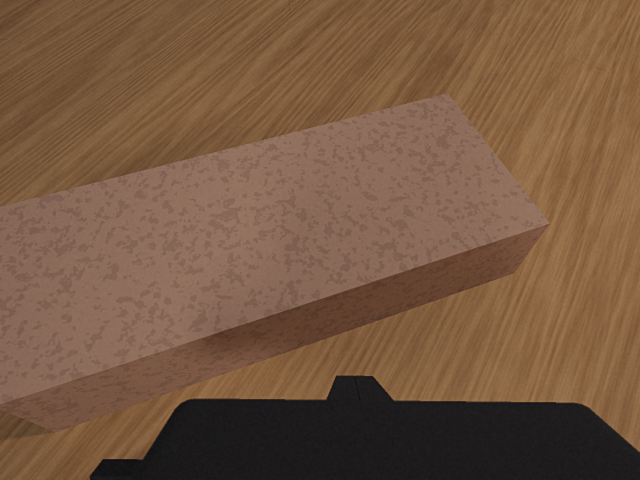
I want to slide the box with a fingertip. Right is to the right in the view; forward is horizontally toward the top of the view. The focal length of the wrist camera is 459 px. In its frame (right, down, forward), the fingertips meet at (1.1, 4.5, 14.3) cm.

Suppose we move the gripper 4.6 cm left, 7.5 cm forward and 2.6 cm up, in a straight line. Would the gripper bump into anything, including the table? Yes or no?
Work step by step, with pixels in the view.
Path of the gripper's tip: (354, 384) to (220, 151)
Height above the table: 2.1 cm to 4.7 cm
After 2.4 cm, a finger hits the box at (299, 310).
Answer: Yes

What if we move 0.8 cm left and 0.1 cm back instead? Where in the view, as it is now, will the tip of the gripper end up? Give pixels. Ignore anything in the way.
(328, 388)

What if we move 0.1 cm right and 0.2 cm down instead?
(355, 387)

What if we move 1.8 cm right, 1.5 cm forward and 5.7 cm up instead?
(446, 247)
